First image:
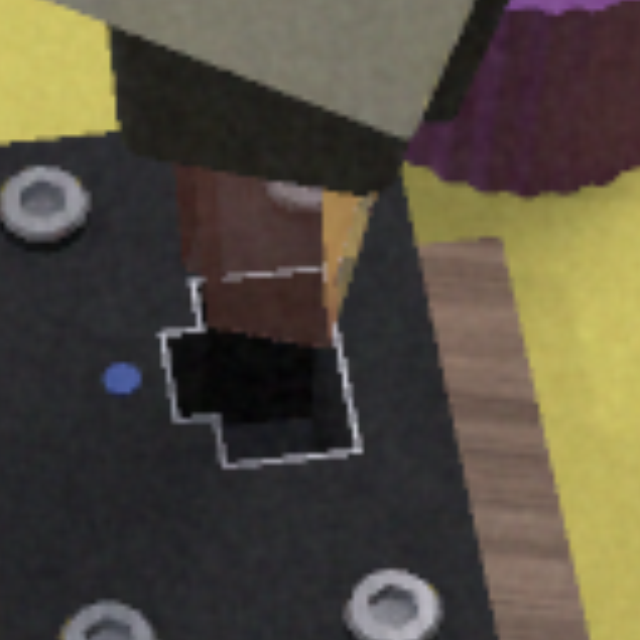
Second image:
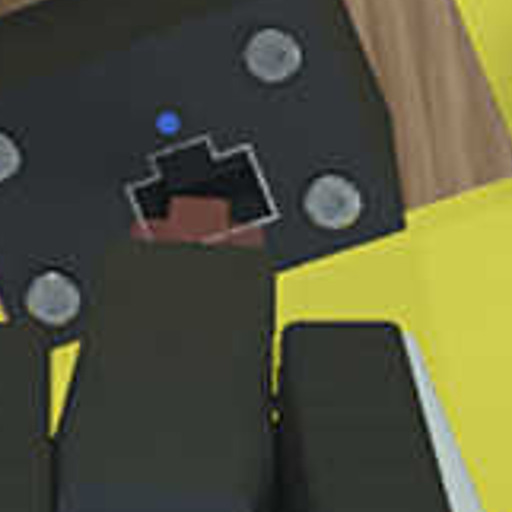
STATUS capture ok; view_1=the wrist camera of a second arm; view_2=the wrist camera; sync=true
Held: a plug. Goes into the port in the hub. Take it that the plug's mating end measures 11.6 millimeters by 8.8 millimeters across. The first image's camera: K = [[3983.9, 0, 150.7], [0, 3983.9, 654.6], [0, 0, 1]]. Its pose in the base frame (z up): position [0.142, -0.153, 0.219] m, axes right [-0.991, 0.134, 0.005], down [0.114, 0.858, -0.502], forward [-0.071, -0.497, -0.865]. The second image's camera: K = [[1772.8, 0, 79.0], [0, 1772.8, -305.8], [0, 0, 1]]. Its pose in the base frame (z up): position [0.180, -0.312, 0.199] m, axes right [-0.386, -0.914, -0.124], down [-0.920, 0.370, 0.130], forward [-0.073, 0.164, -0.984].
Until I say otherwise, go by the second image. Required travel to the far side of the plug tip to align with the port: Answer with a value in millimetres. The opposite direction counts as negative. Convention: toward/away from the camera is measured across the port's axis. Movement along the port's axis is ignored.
-0.7

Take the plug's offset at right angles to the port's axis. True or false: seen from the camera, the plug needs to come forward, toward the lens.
True

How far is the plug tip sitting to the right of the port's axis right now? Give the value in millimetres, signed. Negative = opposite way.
+0.4

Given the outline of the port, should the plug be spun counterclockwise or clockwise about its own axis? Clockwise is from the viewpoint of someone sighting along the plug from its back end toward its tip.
counterclockwise

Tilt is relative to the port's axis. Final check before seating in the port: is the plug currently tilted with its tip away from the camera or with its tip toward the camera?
It is tilted with its tip 4.0° away from the camera.

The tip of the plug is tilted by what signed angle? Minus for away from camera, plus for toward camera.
-4.0°
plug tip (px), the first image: [294, 255]
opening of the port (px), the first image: [274, 366]
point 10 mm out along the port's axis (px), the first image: [280, 260]
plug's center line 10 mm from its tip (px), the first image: [288, 137]
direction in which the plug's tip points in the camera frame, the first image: [0.06, 0.52, 0.85]
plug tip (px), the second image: [198, 256]
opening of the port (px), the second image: [202, 202]
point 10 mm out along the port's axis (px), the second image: [195, 247]
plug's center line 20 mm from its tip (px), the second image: [185, 350]
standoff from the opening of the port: 10.4 mm
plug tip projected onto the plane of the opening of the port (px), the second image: [204, 209]
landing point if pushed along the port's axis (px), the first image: [288, 364]
